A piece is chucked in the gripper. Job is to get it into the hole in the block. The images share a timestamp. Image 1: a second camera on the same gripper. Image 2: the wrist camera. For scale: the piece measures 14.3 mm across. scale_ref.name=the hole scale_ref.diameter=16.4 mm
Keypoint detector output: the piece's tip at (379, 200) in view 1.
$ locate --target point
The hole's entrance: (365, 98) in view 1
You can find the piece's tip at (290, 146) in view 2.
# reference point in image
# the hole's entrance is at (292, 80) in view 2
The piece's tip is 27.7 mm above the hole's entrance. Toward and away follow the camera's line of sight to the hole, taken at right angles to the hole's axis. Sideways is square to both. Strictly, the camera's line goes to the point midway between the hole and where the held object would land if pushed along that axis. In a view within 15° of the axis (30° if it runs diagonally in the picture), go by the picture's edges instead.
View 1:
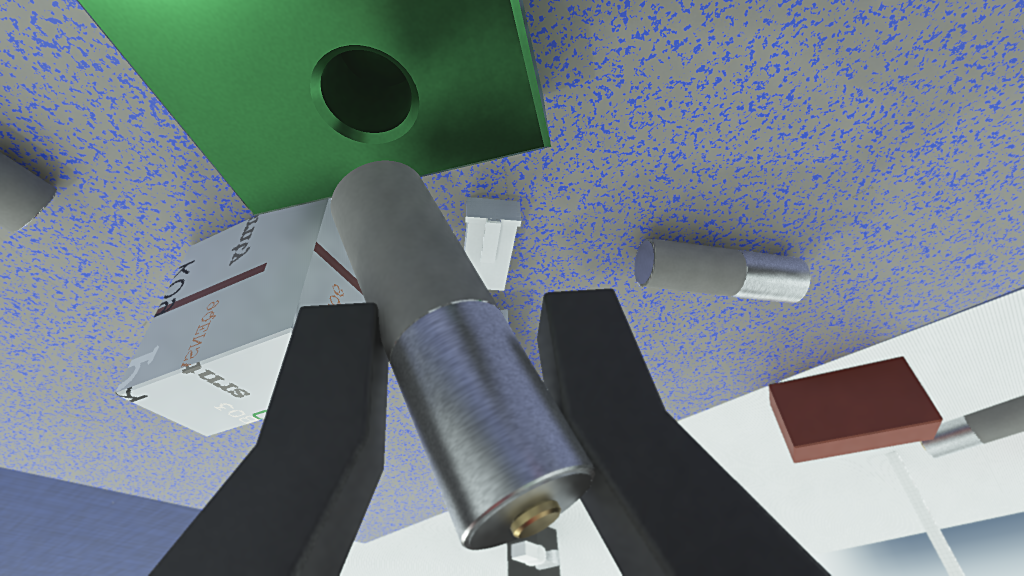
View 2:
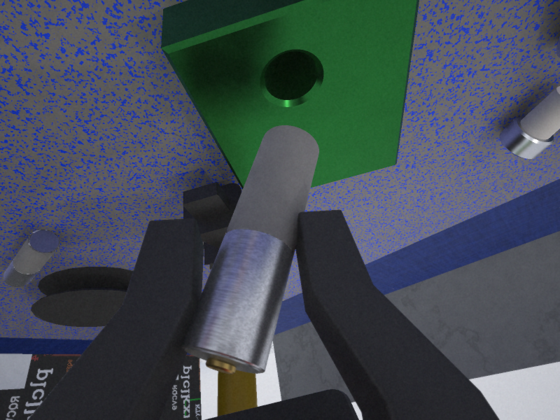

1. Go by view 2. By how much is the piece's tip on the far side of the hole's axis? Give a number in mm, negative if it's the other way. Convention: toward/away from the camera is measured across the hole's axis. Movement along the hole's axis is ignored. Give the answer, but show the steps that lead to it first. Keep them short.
View 2: tip at (290, 146), hole at (292, 80)
View 1: tip at (379, 200), hole at (365, 98)
Let g be the gap along the axis, d the offset away from view 2's camera, and s the offset to the right in view 2
s ≈ -5.1 mm
In view 2 it looks 14.4 mm out along the axis: 0.6 g + 0.8 d + 0.03 s = 14.4
In view 1 it looks 13.3 mm out along the axis: 0.52 g - 0.66 d + 0.55 s = 13.3
Solving: g = 27.7 mm, d = -2.6 mm
=> -2.6
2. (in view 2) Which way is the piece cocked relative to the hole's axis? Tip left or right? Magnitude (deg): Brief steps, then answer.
Tip at (290, 146)
50 mm back along its center line: (222, 361)
If it were straight, that would be at (346, 368)
The difference has a component of 115.0 px left
At about 5.99 px/mm, that's 115.0 / 5.99 = 19.2 mm
Its rear end leans asin(19.2 / 50) = 23° that way, so its tip points right
=> Right, 23°
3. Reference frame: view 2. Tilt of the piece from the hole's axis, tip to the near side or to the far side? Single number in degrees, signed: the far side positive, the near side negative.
7
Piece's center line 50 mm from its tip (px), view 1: (532, 512)
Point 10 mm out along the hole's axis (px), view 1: (357, 128)
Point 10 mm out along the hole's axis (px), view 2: (298, 102)
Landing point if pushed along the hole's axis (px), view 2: (273, 78)
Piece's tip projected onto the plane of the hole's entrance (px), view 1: (397, 103)
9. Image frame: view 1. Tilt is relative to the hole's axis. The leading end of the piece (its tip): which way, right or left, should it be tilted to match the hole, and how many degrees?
Right, 22°
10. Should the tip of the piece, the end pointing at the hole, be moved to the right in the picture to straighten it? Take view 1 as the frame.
Yes
